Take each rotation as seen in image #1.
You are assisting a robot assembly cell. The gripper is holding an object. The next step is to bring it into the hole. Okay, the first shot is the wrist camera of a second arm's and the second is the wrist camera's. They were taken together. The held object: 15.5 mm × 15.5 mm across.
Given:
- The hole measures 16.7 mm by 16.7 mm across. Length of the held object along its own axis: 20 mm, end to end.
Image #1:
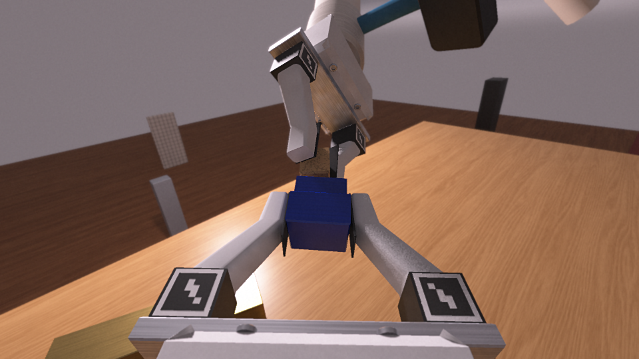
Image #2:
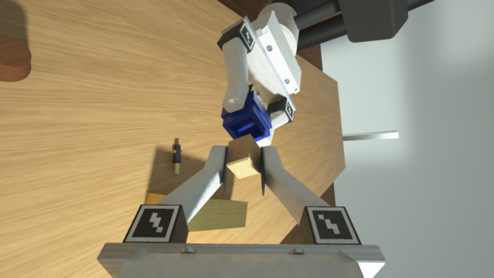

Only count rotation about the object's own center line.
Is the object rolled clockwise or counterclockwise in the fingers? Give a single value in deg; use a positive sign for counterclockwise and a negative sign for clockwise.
-30
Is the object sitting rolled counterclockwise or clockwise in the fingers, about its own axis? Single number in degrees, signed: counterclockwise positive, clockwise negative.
-30
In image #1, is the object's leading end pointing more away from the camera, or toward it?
toward
